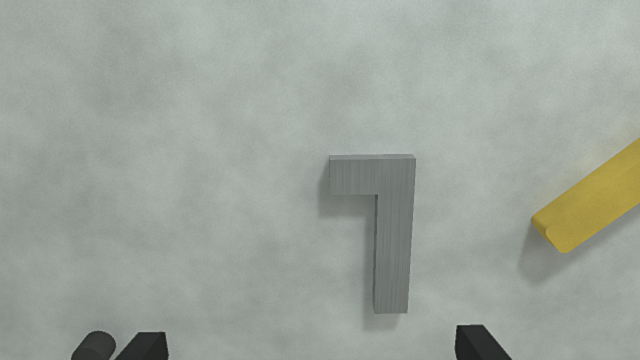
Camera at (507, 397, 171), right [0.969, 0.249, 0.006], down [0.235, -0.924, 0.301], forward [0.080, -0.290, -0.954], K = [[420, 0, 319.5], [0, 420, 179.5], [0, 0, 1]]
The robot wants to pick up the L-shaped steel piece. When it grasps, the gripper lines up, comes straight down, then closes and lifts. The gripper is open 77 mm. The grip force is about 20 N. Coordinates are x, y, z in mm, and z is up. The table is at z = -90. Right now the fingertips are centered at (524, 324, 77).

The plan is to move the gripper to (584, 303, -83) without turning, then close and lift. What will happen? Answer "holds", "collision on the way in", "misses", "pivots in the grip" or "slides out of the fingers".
holds
